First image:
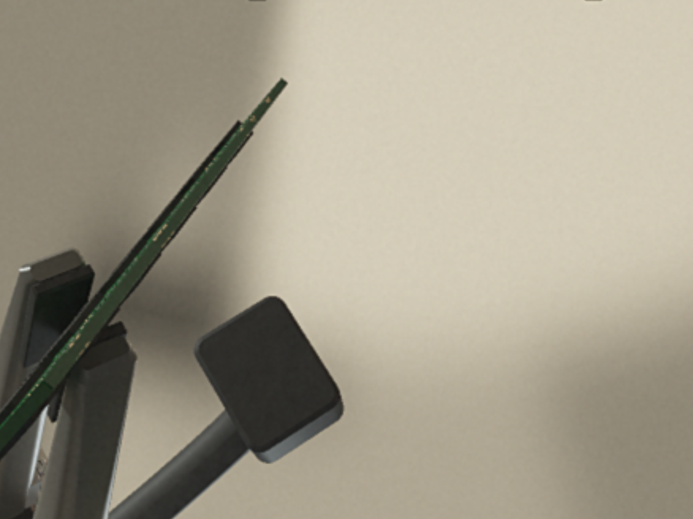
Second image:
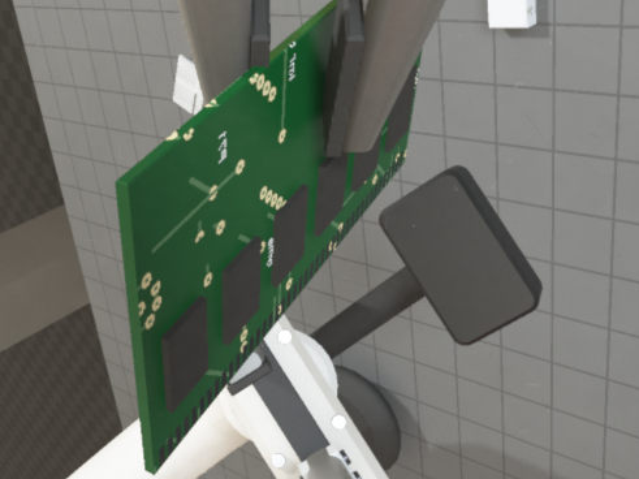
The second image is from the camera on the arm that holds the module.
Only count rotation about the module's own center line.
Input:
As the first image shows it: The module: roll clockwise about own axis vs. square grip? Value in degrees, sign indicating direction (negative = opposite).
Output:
-31

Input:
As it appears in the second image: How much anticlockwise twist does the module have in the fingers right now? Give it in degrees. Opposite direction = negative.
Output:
-31

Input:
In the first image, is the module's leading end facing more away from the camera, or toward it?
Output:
Toward

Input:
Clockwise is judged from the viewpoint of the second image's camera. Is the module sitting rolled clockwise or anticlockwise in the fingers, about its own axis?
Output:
Clockwise
